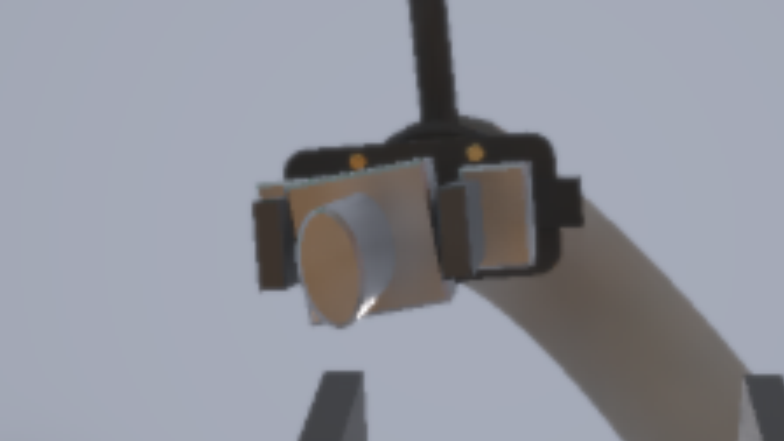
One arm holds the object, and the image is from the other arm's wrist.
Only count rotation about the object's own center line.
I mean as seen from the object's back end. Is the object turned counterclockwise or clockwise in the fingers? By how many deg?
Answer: clockwise, 6°
